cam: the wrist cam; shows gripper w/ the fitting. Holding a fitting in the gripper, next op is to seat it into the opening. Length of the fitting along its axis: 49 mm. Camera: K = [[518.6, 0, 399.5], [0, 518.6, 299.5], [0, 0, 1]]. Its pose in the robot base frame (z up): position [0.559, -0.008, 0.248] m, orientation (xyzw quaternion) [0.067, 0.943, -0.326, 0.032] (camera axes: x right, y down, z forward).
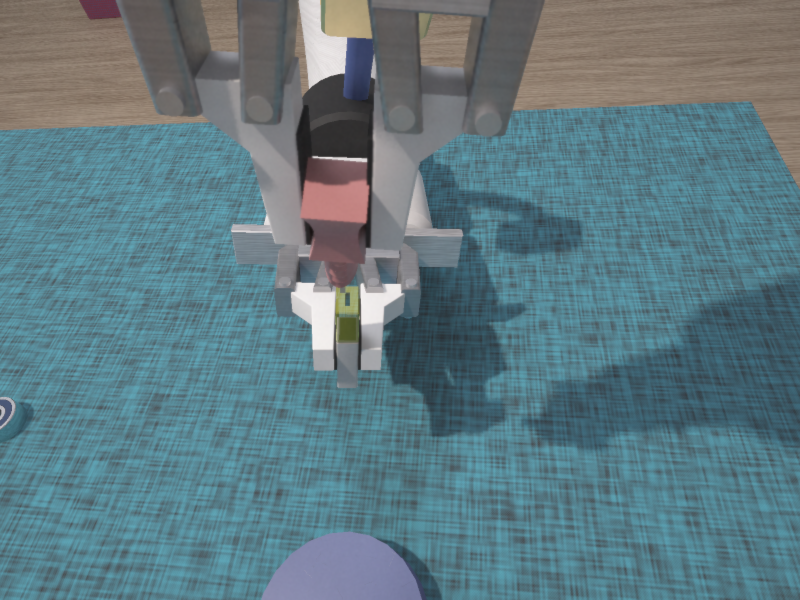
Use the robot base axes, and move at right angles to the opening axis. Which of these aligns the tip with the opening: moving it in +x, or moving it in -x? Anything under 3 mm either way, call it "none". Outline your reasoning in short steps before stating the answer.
Move right ≈ 1.2 mm, along [-0.98, 0.04, -0.18]
Move away from the camera ≈ 8.7 mm, along [-0.04, -1.00, -0.01]
x: 1.2 × -0.98 + 8.7 × -0.04 = -1.5 mm
Answer: none
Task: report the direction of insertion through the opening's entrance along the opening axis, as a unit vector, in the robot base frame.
[0.18, 0.00, -0.98]
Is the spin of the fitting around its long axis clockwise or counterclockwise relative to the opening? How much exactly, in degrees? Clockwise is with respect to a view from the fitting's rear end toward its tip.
clockwise, 4°
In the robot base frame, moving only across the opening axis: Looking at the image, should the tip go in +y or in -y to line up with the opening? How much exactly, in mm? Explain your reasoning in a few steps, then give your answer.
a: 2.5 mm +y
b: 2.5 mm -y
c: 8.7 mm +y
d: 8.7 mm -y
Move right ≈ 1.2 mm, along [-0.98, 0.04, -0.18]
Move away from the camera ≈ 8.7 mm, along [-0.04, -1.00, -0.01]
y: 1.2 × 0.04 + 8.7 × -1.0 = -8.7 mm
Answer: d
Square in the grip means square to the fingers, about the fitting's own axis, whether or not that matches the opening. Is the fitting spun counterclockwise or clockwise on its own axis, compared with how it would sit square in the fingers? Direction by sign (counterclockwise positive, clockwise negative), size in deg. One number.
-1
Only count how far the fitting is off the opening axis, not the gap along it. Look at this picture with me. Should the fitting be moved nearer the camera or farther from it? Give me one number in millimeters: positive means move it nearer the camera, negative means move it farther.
-8.7 mm
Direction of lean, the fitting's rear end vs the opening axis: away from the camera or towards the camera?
towards
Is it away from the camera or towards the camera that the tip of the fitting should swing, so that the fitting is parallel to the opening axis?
towards
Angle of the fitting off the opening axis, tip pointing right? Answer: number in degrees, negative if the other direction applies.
1
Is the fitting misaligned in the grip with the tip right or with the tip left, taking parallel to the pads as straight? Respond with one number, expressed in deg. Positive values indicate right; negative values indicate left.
-1
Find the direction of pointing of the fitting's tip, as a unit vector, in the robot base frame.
[0.14, -0.30, -0.94]
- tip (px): [343, 284]
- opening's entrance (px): [347, 299]
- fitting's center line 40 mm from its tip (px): [338, 212]
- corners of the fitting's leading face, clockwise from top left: [341, 275], [346, 276], [345, 293], [340, 293]
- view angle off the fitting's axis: 23°
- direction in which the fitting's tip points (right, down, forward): [-0.07, 0.36, 0.93]
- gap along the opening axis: 17.5 mm
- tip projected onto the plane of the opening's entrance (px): [343, 321]
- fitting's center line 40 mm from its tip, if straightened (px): [342, 169]
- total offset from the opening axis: 8.8 mm
